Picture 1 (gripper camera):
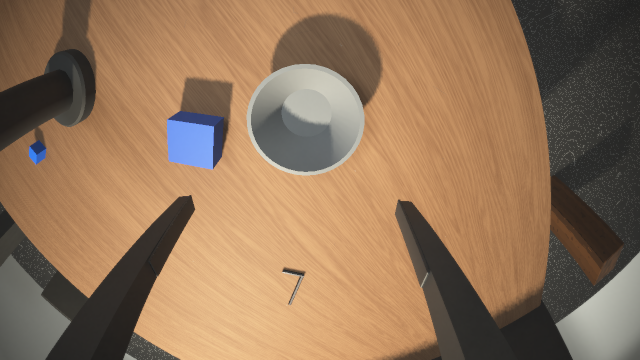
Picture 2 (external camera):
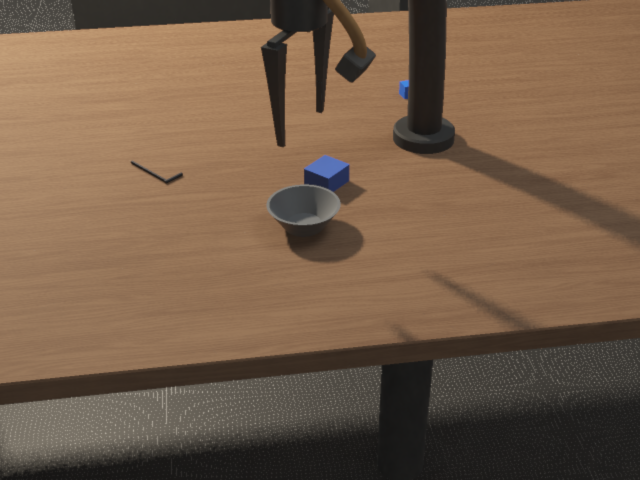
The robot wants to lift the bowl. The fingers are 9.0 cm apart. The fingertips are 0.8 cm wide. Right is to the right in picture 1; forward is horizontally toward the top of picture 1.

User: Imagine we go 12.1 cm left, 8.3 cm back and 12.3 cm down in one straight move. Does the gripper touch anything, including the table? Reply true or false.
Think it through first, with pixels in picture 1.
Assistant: Path of the gripper's tip: [291, 205] to [194, 198]
Height above the table: 13.6 cm to 1.4 cm
Nothing is in the way.
Answer: false
